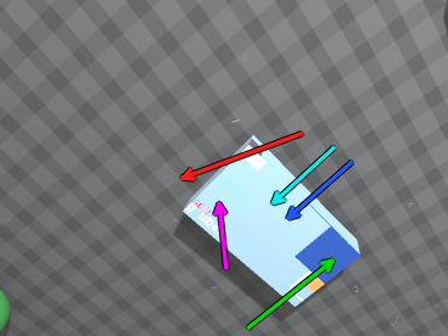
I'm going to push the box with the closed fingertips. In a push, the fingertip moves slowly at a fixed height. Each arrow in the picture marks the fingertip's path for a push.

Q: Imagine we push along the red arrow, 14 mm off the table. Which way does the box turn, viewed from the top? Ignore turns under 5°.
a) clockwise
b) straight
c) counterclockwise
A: c

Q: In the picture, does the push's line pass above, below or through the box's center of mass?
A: Above it

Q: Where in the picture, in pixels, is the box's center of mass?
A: (275, 226)

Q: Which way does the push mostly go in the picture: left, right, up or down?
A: left

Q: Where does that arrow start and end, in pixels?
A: From (301, 133) to (183, 177)
